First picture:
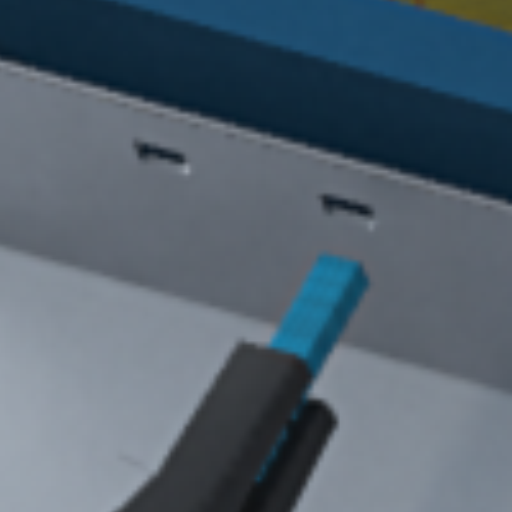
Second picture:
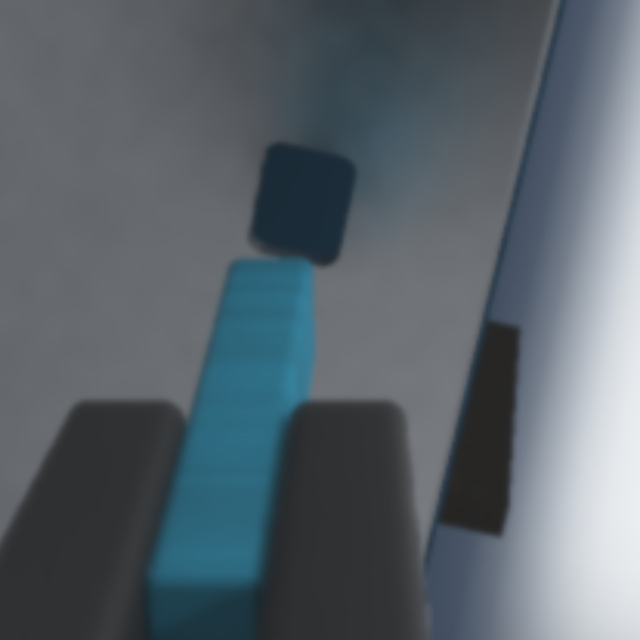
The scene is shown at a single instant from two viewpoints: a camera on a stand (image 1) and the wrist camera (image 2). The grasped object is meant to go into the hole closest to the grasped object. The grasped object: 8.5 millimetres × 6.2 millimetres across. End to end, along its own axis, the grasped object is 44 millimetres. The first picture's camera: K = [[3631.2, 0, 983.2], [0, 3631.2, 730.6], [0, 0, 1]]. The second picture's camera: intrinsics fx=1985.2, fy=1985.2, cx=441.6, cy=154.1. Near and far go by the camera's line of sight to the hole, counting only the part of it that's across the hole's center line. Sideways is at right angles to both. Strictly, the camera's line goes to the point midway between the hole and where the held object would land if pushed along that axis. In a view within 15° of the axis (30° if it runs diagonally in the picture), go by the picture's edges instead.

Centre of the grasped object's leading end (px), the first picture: (346, 267)
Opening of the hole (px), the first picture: (348, 210)
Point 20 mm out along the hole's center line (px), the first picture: (306, 306)
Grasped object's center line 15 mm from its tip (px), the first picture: (308, 334)
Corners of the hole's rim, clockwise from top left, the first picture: (319, 192), (371, 207), (377, 228), (326, 214)
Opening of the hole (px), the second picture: (301, 205)
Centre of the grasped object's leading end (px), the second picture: (272, 310)
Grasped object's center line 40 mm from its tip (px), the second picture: (212, 608)
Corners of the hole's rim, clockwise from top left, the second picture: (265, 138), (359, 159), (336, 270), (244, 249)
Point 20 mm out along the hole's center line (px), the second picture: (256, 323)
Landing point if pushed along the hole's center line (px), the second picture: (295, 248)
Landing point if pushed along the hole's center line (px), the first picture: (368, 216)
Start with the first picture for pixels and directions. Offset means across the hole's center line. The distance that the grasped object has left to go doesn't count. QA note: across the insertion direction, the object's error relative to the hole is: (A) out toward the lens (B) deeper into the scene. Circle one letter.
A
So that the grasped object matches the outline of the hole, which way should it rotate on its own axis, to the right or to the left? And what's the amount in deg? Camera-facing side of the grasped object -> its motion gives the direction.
Right, 12°
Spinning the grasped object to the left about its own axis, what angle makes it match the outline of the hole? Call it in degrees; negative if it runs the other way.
-12
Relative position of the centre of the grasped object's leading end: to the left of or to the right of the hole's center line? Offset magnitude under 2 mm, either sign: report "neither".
Right
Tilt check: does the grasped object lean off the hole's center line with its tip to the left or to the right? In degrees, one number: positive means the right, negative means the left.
5
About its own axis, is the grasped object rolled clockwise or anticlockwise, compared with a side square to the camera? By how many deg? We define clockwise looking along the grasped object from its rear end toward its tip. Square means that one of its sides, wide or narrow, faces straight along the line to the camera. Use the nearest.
Can't tell exactly from this view: probably between 8° clockwise and 40° anticlockwise. A closer look or another angle would help.
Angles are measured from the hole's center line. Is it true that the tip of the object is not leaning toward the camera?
Yes
